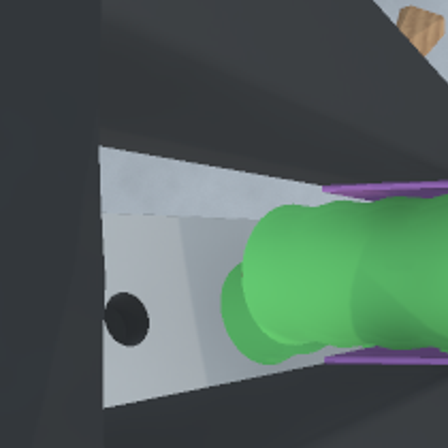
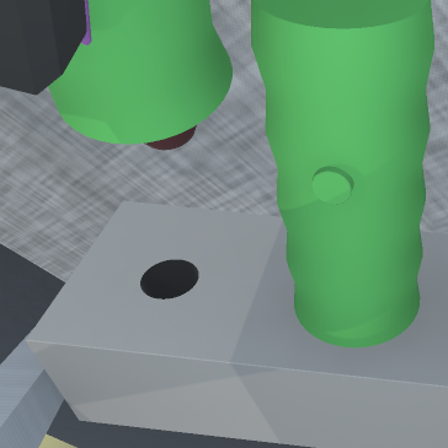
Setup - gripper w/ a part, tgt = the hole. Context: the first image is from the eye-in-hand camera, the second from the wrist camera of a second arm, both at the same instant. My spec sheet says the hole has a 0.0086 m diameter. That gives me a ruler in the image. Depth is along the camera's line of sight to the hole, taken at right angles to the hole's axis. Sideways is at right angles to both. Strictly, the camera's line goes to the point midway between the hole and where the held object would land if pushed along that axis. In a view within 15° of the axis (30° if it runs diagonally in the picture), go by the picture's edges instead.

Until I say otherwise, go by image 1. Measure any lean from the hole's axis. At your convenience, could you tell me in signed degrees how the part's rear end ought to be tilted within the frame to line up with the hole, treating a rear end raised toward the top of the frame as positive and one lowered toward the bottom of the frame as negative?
+13.4°
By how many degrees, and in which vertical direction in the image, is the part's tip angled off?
13.4° up
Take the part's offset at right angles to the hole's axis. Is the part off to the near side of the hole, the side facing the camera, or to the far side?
far
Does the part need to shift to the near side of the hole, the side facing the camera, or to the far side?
near
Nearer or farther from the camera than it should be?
farther
